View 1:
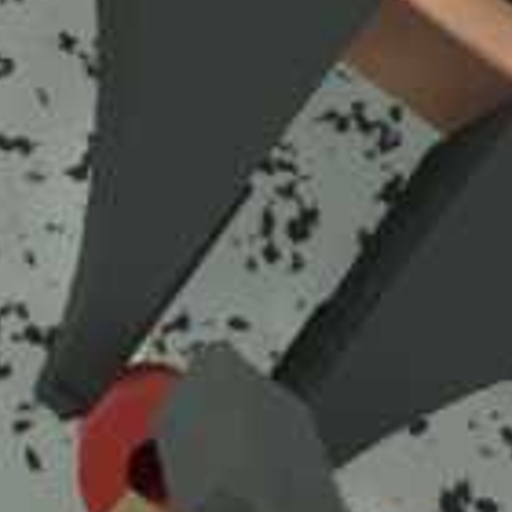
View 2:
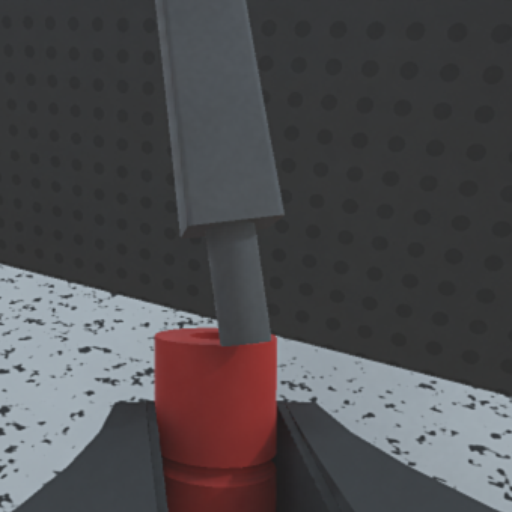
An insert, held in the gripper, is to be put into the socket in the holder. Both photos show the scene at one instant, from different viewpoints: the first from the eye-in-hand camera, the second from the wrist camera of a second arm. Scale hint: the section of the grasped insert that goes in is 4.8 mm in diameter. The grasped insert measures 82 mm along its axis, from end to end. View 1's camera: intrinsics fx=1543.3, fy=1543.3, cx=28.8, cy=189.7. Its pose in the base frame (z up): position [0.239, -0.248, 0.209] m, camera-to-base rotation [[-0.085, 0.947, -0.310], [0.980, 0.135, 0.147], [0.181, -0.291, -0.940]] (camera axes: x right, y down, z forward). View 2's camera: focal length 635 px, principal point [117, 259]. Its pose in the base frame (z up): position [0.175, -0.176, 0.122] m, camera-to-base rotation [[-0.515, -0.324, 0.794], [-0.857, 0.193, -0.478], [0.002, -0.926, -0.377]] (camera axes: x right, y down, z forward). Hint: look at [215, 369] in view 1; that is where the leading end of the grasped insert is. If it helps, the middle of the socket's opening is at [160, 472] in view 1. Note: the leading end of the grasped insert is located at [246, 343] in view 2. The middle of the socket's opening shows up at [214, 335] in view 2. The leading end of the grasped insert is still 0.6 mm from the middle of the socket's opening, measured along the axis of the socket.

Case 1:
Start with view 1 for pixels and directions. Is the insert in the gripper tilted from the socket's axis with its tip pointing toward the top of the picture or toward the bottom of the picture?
Up

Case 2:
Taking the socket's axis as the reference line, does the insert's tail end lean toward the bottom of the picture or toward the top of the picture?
Down

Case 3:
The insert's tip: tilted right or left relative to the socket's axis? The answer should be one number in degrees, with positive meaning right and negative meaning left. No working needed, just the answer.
0

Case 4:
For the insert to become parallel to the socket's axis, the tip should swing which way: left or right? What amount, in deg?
0°

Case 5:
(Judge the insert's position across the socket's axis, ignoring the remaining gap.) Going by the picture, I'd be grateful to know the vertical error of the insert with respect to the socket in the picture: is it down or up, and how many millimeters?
Up, 8.3 mm

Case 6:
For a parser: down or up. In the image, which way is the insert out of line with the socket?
up
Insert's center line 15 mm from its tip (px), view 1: [234, 432]
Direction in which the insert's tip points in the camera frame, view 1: [0.03, -0.18, 0.98]
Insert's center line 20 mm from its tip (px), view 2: [217, 141]
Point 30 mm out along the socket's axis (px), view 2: [215, 60]
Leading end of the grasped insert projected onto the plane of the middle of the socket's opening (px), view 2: [245, 349]
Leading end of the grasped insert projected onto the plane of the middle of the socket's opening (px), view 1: [215, 368]

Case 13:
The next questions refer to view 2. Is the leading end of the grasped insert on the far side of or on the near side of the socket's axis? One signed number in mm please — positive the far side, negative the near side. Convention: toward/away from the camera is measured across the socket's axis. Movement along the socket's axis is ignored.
-8.8

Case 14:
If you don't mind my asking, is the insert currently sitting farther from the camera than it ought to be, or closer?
closer

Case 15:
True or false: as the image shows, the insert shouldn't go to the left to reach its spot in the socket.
False

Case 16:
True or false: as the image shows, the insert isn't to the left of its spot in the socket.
True
